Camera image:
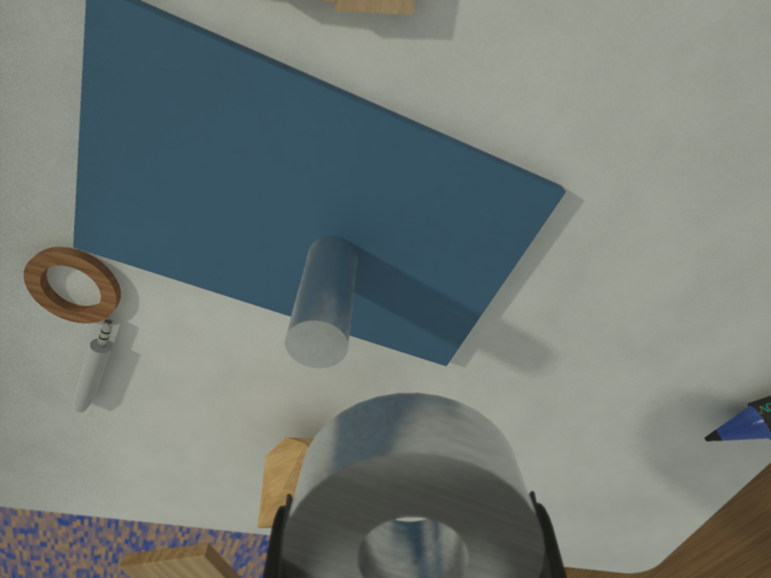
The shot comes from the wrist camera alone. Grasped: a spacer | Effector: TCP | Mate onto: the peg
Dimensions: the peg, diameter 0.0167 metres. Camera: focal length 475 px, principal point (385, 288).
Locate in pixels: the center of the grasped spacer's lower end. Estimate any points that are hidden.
(409, 485)
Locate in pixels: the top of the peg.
(316, 345)
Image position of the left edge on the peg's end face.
(284, 343)
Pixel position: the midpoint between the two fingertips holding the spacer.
(409, 508)
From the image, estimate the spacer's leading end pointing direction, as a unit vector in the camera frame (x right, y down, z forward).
[0.02, -0.34, 0.94]
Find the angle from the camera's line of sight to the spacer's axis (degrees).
43°
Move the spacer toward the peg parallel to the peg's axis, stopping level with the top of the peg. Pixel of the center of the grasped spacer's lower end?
(404, 375)
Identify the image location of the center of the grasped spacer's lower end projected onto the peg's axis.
(296, 454)
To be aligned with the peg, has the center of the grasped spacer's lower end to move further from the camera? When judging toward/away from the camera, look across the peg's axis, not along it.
No
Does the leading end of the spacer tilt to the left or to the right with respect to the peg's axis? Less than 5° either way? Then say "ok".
ok
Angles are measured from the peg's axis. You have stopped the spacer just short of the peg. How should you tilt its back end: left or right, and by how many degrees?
Right, 2°
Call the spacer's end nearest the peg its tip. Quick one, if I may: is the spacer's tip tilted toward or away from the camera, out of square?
Away
